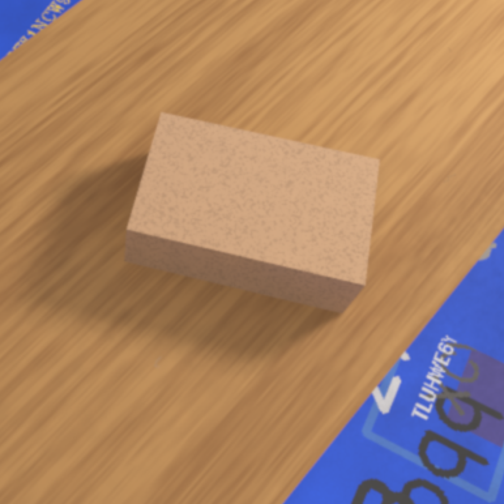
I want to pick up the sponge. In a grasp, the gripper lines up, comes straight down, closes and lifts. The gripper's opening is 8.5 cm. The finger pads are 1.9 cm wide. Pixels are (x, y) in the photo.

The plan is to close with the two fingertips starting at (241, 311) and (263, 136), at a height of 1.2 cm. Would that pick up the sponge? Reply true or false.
true
